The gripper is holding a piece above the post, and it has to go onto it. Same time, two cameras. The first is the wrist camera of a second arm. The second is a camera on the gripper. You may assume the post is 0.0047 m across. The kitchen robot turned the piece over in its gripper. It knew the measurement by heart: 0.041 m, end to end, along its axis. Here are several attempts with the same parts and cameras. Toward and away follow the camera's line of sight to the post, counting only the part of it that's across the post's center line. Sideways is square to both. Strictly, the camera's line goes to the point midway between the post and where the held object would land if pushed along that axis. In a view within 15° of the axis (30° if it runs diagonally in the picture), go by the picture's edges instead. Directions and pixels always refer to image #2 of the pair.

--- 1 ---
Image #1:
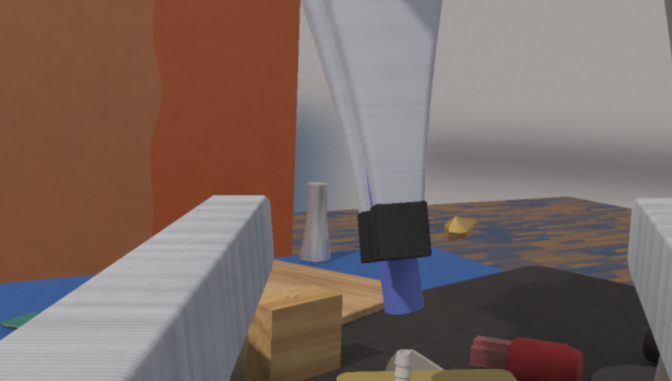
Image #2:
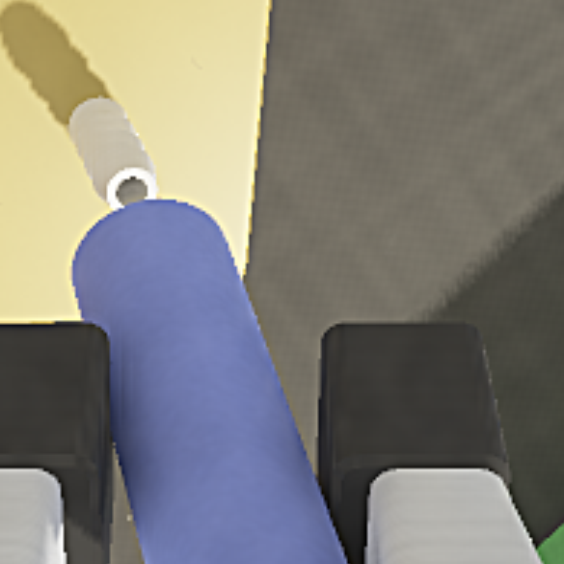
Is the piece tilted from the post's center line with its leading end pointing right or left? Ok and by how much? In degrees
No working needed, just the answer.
5 degrees right
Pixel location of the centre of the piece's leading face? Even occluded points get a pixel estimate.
[149, 263]
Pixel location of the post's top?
[131, 192]

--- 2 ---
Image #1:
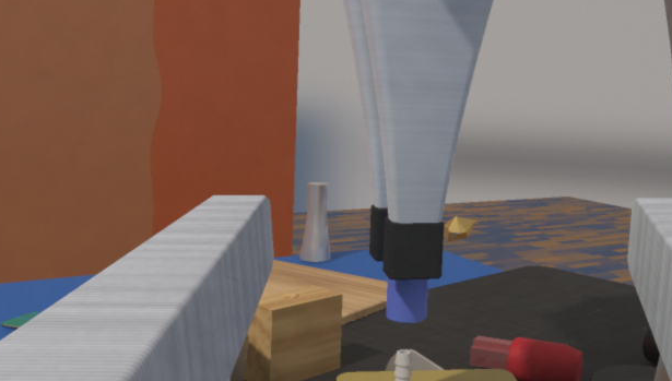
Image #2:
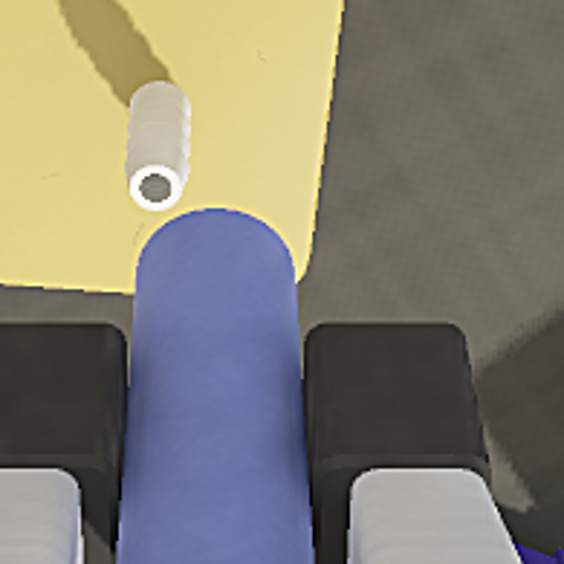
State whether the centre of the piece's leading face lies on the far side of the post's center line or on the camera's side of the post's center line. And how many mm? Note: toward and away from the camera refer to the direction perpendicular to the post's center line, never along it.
0.6 mm to the far side
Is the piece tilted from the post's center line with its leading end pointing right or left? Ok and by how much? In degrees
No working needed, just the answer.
0 degrees
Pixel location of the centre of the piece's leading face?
[215, 275]
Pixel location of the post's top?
[155, 188]

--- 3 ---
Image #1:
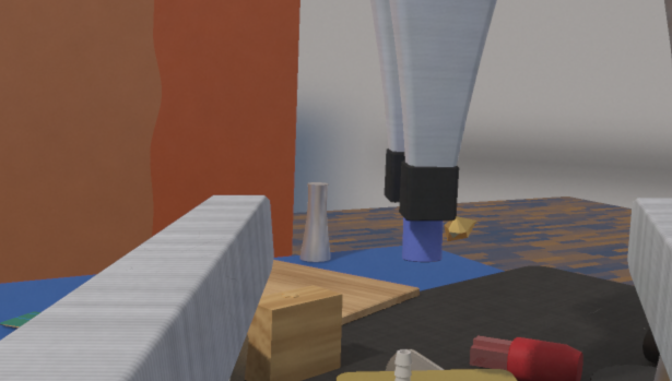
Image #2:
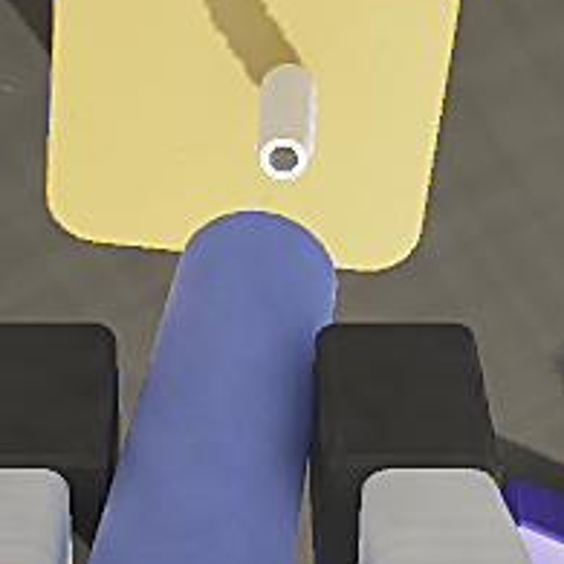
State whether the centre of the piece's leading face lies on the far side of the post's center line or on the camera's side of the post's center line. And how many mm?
4.0 mm to the camera's side
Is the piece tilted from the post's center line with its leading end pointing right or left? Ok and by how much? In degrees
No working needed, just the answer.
4 degrees right
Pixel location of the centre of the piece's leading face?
[257, 278]
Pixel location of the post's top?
[283, 159]

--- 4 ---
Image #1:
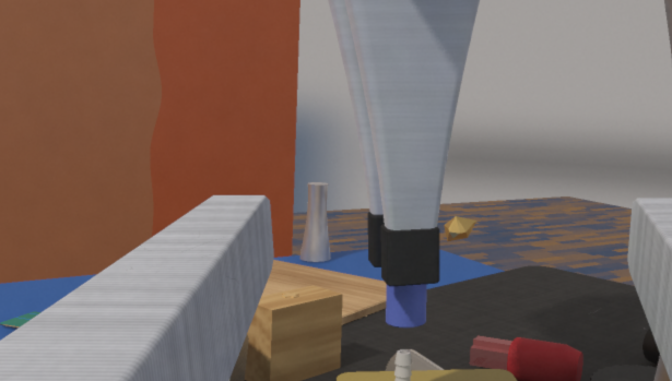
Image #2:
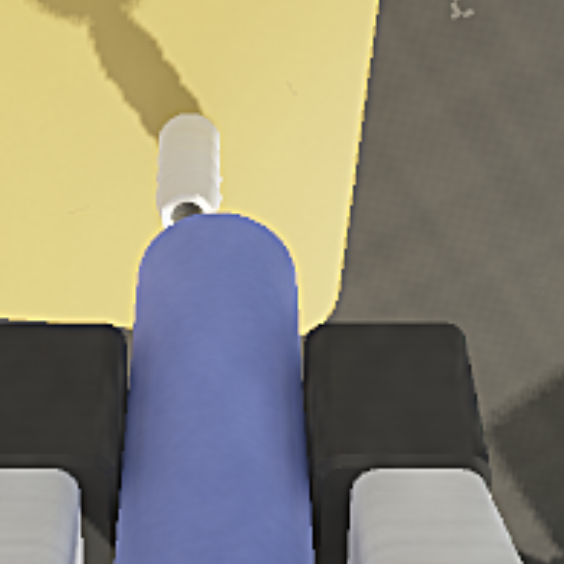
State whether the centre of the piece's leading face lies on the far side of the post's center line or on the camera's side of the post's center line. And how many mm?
0.3 mm to the far side
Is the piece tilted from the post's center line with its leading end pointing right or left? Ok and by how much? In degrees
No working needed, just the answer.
0 degrees
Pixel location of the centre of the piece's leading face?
[216, 280]
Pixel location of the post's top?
[187, 216]
